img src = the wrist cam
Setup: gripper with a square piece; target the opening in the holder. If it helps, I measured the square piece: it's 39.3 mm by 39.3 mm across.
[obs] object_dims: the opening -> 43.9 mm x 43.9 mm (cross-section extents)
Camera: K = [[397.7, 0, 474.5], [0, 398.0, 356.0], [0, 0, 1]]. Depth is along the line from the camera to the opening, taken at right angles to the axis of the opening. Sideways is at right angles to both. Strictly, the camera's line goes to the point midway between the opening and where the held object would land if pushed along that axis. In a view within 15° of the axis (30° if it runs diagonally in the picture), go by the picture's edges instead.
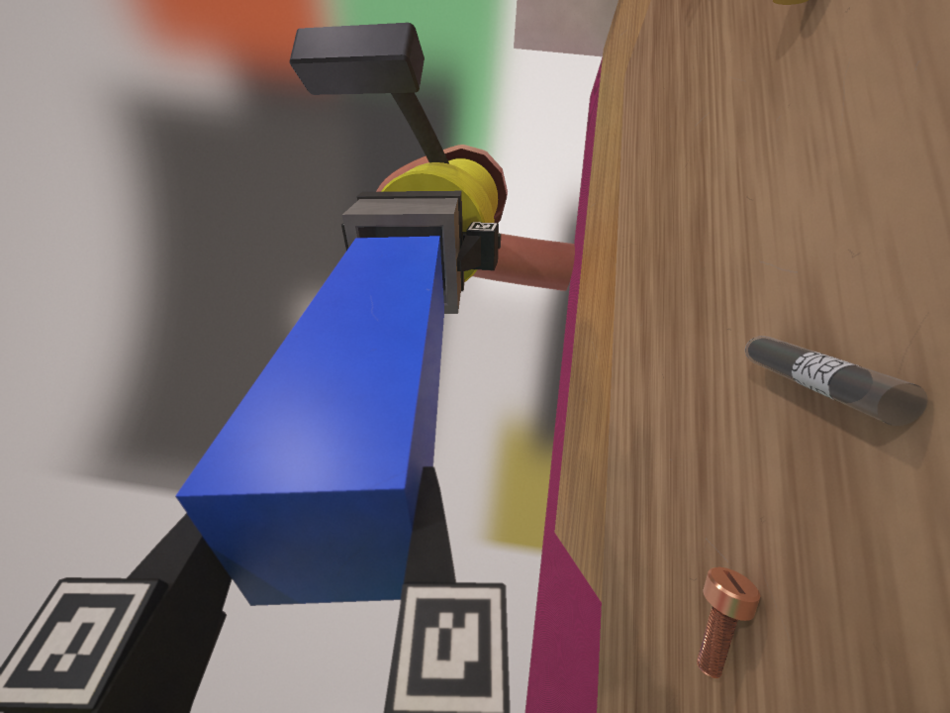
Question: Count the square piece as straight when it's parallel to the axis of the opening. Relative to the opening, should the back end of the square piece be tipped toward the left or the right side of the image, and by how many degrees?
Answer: Toward the left side, 3 degrees

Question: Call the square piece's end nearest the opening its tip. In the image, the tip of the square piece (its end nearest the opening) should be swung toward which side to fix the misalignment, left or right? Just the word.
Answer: right

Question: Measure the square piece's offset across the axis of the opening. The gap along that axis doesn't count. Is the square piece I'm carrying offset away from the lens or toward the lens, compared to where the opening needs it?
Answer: It's offset toward the lens.

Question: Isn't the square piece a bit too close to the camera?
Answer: Yes

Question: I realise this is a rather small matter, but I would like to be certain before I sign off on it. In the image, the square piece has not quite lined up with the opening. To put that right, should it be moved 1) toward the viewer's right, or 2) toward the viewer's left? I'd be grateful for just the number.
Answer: 2

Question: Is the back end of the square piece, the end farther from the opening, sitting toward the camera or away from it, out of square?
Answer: Toward the camera

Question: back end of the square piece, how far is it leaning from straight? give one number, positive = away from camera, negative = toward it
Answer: -2°
